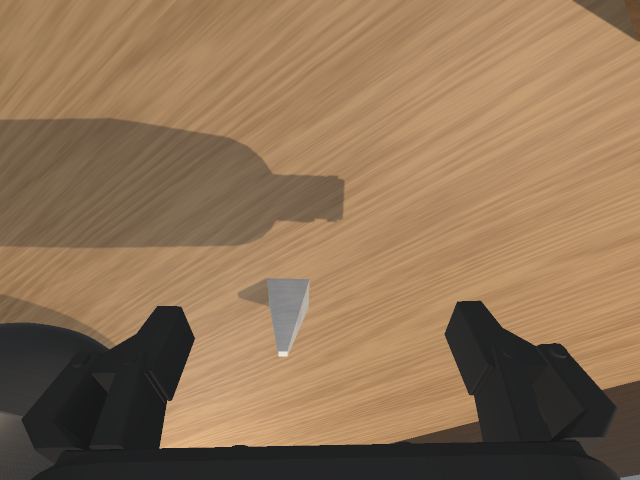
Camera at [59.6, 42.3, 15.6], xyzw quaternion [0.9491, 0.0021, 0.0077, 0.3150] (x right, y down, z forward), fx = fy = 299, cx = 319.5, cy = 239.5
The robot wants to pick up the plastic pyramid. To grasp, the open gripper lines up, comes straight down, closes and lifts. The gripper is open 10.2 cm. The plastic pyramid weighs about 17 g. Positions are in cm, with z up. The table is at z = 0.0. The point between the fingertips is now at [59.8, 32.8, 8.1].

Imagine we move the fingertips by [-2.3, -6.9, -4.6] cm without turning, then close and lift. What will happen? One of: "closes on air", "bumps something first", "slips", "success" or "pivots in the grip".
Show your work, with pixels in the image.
Open fingertips: [204, 333] and [360, 330]
Their height above the table: 3.5 cm
Way in: clear.
The fingers overlap it by 1.5 cm from their tips.
Width at the pads: 1.2 cm
Once gripped, the pads press on it about 15° from head-on.
Weight: about 17 g
Center of mass: [287, 309], 0.0 cm horizontally from the middle of where it's gripped
The pads can hold that.
Answer: success

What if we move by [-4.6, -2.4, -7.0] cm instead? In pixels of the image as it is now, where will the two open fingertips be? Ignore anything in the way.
[161, 255] and [325, 252]

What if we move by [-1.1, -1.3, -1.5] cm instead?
[182, 313] and [406, 309]

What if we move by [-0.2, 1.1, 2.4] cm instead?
[146, 365] and [480, 359]

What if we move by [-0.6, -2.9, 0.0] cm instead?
[192, 363] and [419, 359]
